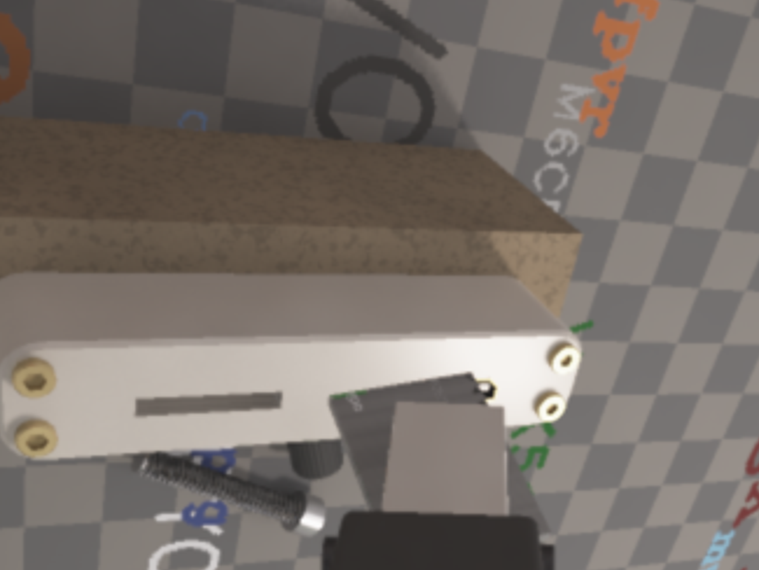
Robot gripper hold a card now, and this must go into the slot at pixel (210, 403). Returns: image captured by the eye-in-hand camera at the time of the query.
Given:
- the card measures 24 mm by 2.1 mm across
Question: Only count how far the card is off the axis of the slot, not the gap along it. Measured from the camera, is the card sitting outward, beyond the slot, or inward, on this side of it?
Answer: Inward

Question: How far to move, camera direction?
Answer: 3 mm away from the camera.

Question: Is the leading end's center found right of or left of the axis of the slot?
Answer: right

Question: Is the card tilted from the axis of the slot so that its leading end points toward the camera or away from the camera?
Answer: toward

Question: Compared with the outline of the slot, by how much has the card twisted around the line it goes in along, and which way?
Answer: Anticlockwise, 8°.
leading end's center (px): [401, 386]
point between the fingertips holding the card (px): [448, 466]
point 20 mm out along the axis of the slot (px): [240, 469]
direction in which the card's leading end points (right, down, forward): [-0.36, -0.79, 0.49]
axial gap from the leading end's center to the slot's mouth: 25 mm
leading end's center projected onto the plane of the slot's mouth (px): [347, 311]
